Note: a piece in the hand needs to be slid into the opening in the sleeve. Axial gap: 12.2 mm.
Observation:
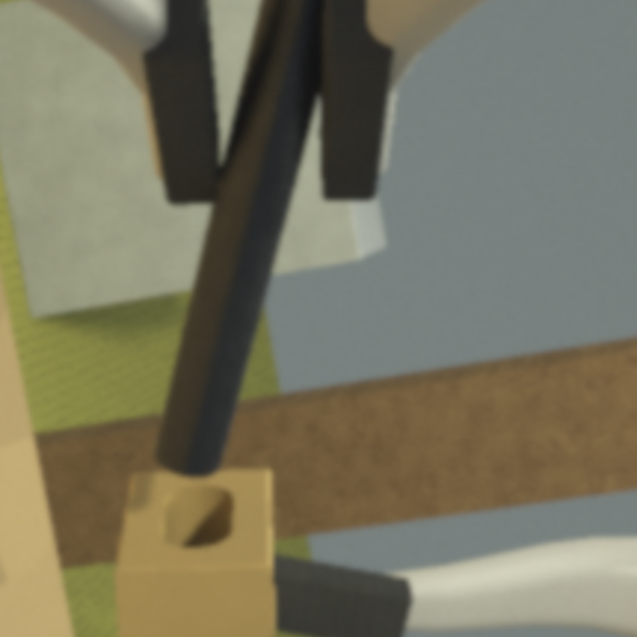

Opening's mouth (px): (197, 515)
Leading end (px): (192, 437)
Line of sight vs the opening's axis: 64°
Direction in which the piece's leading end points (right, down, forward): [-0.23, 0.85, 0.48]
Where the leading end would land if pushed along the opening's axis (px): (196, 535)
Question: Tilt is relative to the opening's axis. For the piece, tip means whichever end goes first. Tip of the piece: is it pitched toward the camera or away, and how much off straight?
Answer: Away, 11°
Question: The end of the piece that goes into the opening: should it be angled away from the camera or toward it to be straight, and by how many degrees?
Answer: Toward the camera, 11°
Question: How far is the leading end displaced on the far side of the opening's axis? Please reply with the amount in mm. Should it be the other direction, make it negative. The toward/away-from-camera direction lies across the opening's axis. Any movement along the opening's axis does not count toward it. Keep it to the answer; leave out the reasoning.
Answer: -5.3
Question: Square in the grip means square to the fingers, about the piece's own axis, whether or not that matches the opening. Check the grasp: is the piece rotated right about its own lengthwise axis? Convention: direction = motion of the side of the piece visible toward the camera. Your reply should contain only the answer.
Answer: No
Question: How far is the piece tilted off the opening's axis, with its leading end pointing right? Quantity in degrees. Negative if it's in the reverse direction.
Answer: -14
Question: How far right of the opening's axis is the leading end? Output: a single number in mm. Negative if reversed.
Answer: -0.2
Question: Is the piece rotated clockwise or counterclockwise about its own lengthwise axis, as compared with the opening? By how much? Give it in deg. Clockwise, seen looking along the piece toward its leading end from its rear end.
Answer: Clockwise, 4°
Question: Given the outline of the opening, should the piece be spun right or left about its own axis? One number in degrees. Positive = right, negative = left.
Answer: 4
